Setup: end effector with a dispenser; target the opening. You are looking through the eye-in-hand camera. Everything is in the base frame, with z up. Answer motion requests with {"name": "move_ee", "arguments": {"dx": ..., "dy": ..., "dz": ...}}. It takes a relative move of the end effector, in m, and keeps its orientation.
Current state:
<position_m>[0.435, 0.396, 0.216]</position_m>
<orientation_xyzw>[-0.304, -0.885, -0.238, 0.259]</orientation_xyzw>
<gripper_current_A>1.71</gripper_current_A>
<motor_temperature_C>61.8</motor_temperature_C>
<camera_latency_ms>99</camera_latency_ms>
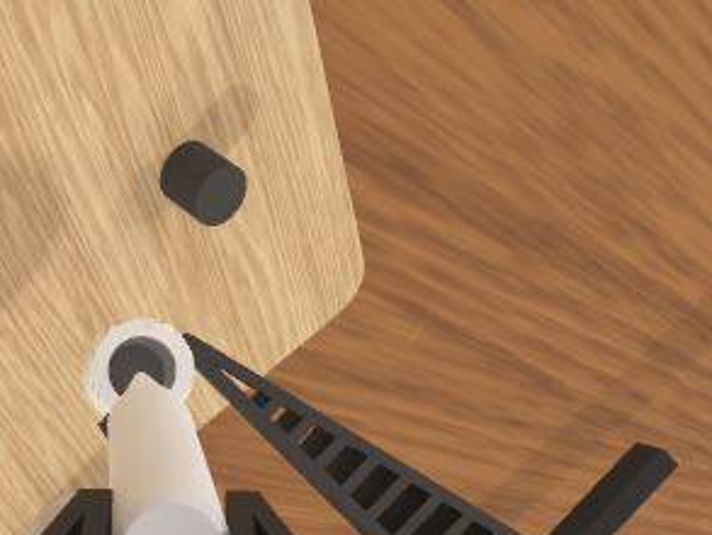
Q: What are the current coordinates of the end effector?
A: [0.435, 0.396, 0.216]

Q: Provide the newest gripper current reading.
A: 1.71 A
